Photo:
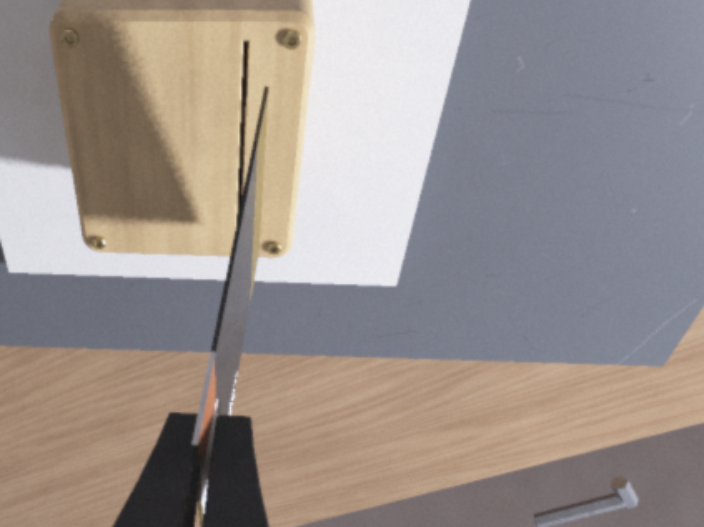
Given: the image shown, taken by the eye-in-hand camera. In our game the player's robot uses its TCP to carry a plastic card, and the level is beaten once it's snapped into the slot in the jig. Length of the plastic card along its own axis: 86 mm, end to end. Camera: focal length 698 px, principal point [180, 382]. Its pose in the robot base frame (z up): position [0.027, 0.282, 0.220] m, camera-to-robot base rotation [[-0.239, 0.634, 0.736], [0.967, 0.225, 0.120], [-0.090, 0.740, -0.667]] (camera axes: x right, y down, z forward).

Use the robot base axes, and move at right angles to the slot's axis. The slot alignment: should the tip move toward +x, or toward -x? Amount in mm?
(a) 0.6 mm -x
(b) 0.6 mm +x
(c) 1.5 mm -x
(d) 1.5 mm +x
d
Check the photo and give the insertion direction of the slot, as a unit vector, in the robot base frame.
[0.00, 0.00, -1.00]
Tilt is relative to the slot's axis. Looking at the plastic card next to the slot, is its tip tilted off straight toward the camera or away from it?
Its tip is tilted off toward the camera.
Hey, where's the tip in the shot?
[261, 180]
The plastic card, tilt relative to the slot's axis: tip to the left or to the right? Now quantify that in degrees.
6° right
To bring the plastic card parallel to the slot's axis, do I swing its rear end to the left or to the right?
right
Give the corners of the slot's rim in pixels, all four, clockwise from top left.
[242, 45], [248, 45], [240, 231], [236, 231]
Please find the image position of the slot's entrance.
[241, 148]
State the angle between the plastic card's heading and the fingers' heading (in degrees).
37
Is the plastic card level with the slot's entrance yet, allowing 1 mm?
no
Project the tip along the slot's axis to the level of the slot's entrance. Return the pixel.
[262, 148]
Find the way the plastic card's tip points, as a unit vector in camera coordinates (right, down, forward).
[0.19, -0.85, 0.49]
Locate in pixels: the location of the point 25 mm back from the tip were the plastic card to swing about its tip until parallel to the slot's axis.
[260, 242]
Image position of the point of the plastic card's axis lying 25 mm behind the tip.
[247, 258]
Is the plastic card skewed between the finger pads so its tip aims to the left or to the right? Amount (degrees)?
6° right
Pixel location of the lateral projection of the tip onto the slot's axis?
[239, 180]
